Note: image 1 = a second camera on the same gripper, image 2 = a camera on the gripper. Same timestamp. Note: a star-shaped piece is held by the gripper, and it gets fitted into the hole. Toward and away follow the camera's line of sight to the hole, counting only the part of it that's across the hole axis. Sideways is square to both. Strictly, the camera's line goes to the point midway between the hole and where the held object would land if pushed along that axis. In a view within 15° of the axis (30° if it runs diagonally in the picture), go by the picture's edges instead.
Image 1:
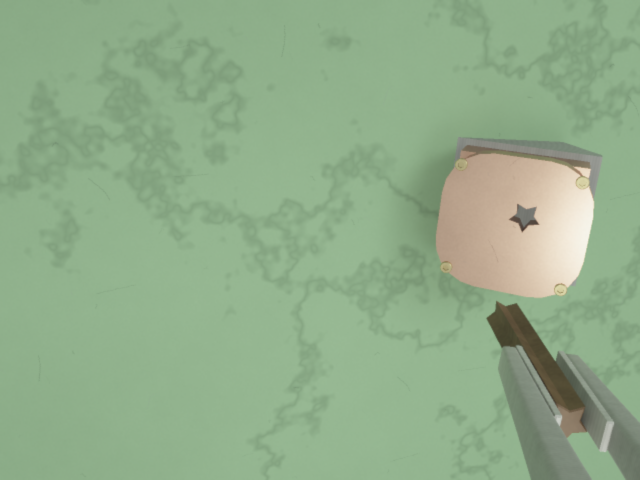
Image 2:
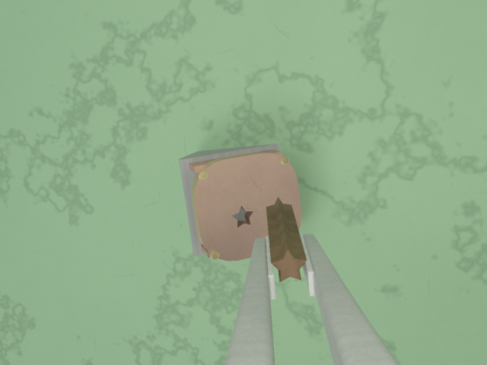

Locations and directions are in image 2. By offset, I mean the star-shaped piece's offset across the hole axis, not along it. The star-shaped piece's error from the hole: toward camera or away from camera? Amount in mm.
Toward camera, 10.2 mm.
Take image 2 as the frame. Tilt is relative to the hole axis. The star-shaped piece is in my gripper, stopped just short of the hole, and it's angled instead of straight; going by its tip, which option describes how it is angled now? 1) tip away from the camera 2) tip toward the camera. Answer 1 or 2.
1
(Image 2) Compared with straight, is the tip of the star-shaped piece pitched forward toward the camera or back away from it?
The tip is pitched back away from the camera.
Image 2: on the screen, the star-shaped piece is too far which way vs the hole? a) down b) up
b
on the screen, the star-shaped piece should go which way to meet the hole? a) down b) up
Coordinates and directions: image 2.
a
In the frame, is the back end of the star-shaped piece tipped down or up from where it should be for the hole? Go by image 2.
down
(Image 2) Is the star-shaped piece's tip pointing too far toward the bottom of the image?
No
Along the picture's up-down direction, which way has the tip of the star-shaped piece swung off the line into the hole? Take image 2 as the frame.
Upward
